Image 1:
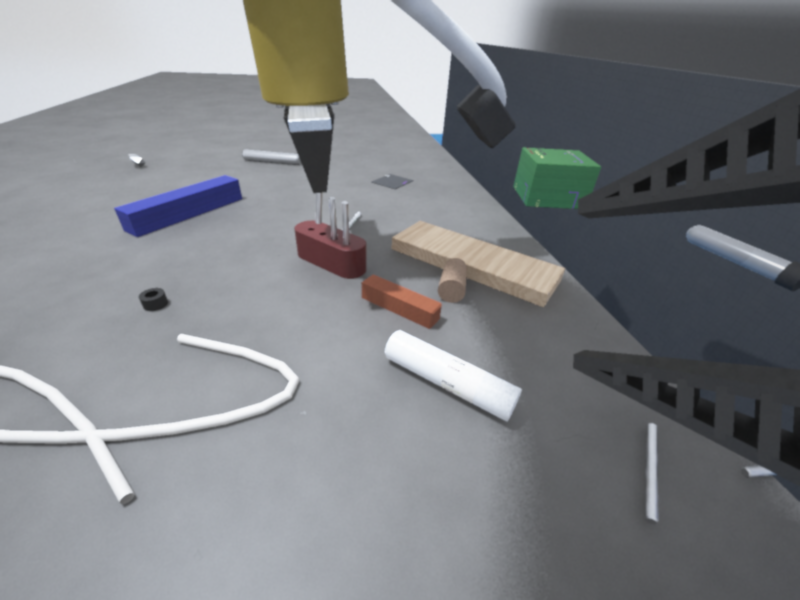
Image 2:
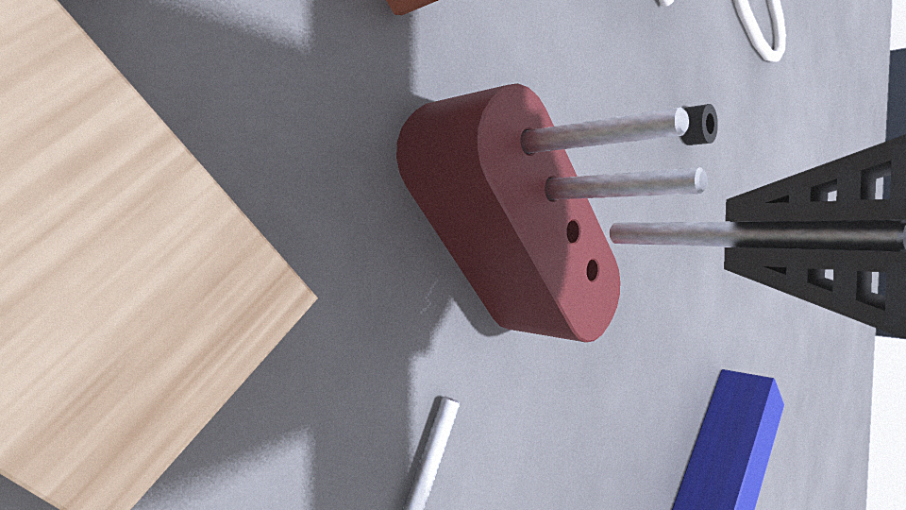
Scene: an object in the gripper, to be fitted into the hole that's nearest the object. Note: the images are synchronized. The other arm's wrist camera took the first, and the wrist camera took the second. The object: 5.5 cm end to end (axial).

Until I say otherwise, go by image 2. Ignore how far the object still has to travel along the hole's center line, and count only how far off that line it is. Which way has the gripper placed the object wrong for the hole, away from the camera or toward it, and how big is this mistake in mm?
Away from the camera, 3 mm.
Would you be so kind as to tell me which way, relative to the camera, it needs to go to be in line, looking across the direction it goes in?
Toward the camera
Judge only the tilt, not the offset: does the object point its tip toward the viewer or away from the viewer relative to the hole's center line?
away
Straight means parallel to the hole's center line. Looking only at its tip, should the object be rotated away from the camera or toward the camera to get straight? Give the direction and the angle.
Toward the camera, 6°
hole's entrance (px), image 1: (322, 233)
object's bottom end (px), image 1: (318, 223)
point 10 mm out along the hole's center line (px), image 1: (321, 222)
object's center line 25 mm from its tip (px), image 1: (319, 193)
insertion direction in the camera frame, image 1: [-0.05, 0.80, 0.59]
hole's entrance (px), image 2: (573, 231)
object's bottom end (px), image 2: (614, 233)
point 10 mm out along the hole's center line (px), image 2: (611, 231)
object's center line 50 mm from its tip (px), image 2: (871, 235)
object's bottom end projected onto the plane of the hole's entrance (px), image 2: (579, 232)
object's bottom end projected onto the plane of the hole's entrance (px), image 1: (319, 233)
